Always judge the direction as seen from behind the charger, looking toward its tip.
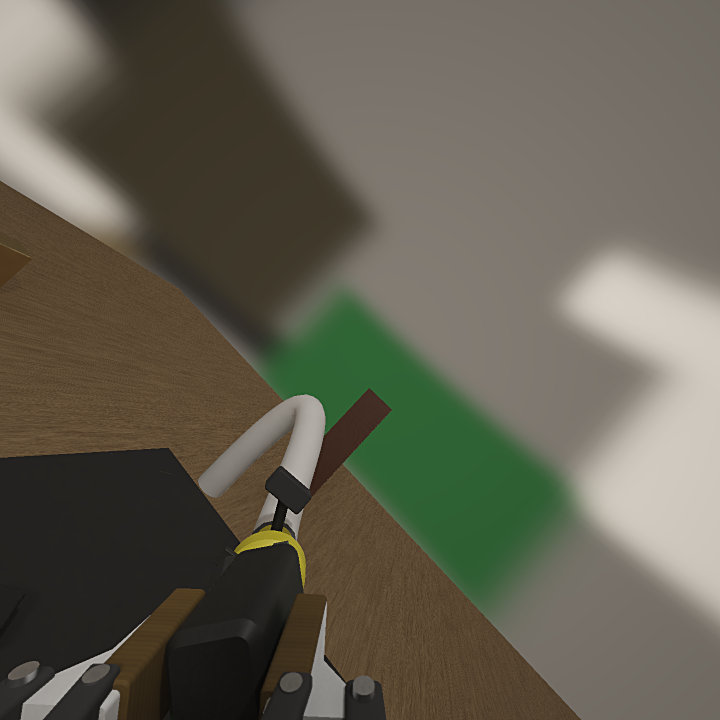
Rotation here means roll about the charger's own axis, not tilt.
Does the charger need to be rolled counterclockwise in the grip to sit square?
no

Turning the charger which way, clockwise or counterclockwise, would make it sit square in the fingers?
clockwise
